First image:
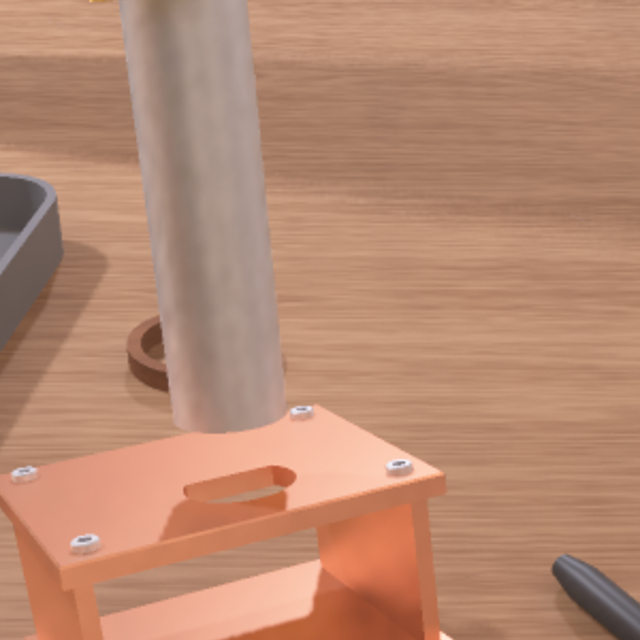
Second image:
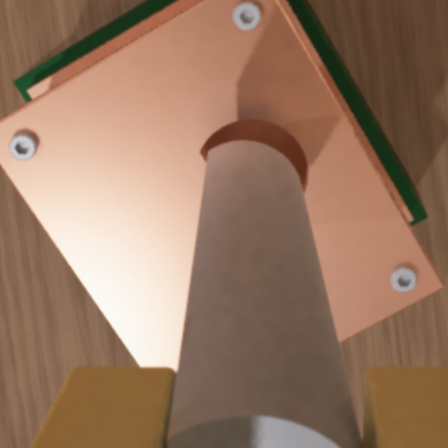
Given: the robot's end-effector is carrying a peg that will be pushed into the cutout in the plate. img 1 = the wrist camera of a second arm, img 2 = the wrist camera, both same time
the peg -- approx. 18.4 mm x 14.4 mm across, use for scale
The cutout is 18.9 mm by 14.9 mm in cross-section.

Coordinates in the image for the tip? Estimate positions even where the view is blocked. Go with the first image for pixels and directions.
(230, 415)
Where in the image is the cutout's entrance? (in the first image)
(239, 483)
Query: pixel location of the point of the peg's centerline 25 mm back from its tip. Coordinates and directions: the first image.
(212, 261)
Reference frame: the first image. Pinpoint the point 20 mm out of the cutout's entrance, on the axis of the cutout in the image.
(222, 364)
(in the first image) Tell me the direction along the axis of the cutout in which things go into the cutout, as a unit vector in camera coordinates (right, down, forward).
[0.10, 0.91, 0.40]
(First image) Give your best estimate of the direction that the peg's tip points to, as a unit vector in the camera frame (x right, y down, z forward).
[0.06, 0.91, 0.42]
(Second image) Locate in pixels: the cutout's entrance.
(251, 174)
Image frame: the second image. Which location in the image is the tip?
(243, 198)
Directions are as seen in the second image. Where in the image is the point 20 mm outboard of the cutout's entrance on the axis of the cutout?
(250, 219)
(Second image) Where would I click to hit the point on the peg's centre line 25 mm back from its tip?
(243, 261)
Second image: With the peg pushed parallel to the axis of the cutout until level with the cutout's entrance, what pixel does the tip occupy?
(244, 175)
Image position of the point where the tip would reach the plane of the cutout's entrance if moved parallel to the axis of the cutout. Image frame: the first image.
(240, 480)
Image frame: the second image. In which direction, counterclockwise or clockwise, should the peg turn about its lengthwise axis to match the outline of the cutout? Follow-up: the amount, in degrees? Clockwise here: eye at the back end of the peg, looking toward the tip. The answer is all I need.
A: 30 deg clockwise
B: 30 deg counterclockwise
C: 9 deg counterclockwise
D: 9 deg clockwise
B
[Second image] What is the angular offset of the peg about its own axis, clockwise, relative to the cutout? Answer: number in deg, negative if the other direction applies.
30
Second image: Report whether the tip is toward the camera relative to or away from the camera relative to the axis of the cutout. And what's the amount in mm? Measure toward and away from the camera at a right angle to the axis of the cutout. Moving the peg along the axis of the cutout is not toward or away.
0.2 mm away
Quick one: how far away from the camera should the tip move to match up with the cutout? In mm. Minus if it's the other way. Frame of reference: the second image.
-0.2
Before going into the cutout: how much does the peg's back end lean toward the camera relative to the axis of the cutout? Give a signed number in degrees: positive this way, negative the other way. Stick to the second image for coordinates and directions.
2
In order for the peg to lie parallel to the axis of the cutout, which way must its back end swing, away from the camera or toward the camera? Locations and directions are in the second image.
Away
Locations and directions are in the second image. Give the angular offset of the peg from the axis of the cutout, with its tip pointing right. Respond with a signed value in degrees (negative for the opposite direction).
-1
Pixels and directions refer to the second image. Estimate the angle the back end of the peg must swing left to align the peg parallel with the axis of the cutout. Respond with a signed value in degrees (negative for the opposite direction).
1
